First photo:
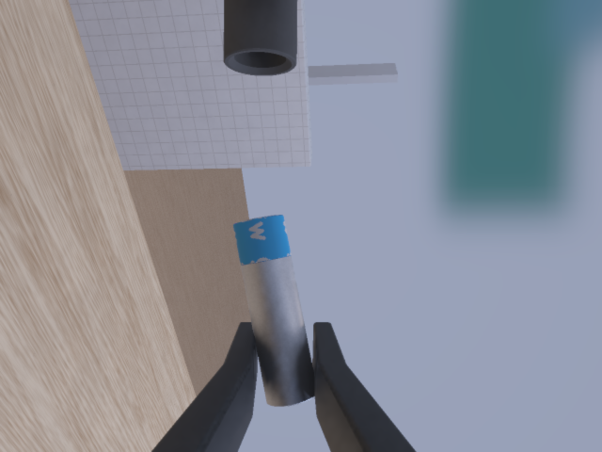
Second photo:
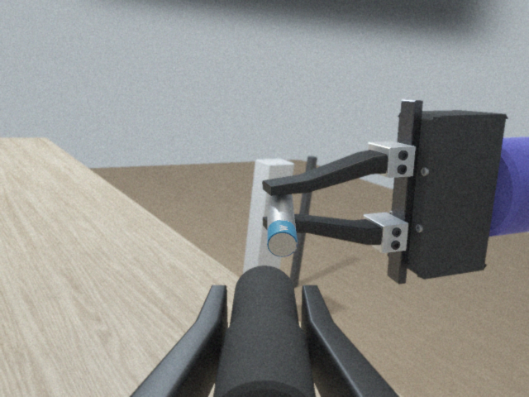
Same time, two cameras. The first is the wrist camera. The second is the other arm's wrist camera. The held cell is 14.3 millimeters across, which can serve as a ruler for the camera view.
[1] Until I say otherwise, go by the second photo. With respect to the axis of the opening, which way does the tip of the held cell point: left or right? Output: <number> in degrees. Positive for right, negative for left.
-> -1
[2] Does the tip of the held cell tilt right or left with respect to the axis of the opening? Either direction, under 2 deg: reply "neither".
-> neither
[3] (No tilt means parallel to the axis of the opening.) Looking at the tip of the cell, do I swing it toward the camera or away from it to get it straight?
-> Toward
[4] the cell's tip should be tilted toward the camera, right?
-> yes
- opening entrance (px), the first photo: (260, 64)
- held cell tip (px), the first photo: (258, 219)
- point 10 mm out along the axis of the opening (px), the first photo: (259, 97)
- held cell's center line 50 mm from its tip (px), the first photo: (292, 397)
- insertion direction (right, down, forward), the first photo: [0.01, -1.00, 0.03]
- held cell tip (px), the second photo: (282, 244)
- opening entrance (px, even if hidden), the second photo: (264, 292)
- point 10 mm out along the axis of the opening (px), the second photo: (264, 280)
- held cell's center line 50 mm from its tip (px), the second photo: (280, 197)
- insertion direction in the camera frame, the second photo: [0.00, 0.26, -0.97]
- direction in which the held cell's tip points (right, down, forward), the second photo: [-0.01, 0.45, -0.89]
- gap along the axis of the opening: 46.7 mm
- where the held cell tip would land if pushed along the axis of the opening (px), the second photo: (287, 291)
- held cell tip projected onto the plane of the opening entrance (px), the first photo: (259, 53)
